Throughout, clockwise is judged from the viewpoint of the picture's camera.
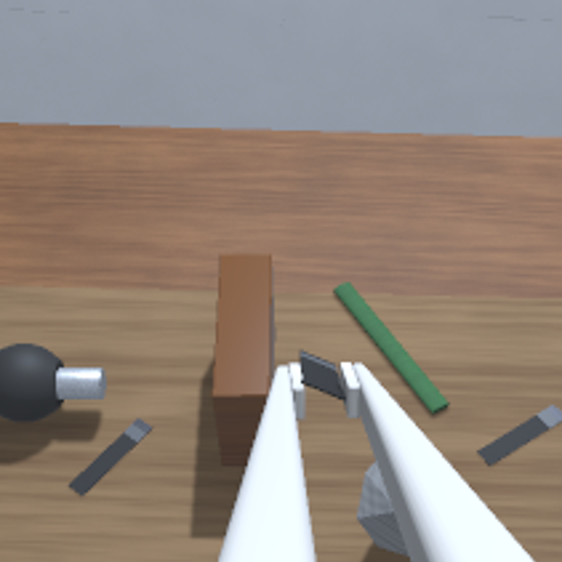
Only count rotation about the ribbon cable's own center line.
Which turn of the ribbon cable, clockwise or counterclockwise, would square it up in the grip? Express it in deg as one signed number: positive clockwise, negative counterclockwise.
-24
